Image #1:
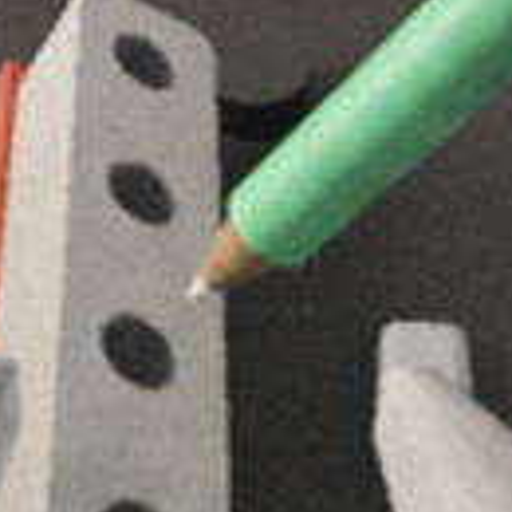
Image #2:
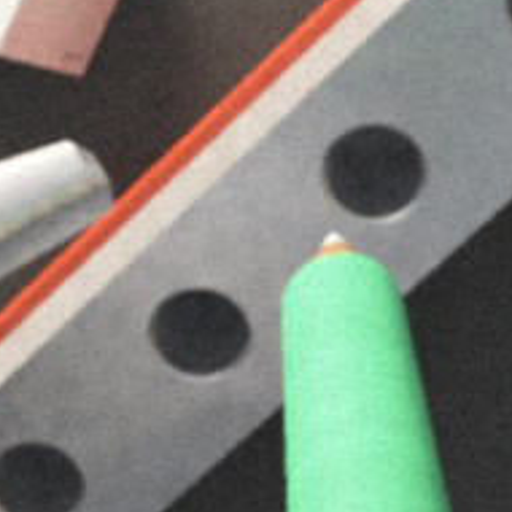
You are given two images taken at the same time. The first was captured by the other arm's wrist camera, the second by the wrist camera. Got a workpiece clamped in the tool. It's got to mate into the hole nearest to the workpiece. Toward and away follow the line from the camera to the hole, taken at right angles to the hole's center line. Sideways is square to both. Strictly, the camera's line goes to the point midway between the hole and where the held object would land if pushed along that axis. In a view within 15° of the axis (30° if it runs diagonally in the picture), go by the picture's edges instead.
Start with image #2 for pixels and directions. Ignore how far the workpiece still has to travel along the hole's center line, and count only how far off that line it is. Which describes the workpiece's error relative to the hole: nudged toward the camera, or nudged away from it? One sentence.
It's nudged away from the camera.
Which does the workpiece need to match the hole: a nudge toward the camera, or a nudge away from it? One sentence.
It needs a nudge toward the camera.
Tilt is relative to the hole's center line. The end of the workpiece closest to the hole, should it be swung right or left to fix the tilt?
It should be swung right.
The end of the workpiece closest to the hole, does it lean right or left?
It leans left.
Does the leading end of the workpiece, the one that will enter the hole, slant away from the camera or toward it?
toward
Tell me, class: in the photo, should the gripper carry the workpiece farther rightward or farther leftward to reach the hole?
It should carry it farther rightward.
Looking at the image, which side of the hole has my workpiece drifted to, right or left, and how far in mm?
Left, 5 mm
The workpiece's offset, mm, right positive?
-5 mm
